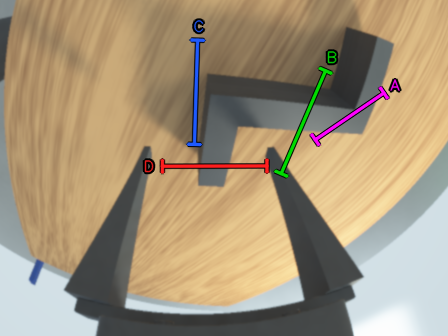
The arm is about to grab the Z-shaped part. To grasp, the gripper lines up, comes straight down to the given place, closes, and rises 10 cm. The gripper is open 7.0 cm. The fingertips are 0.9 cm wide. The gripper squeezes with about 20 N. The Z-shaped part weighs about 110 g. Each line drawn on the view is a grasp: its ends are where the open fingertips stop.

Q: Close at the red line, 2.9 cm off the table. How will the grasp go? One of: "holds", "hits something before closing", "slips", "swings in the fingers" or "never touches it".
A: holds
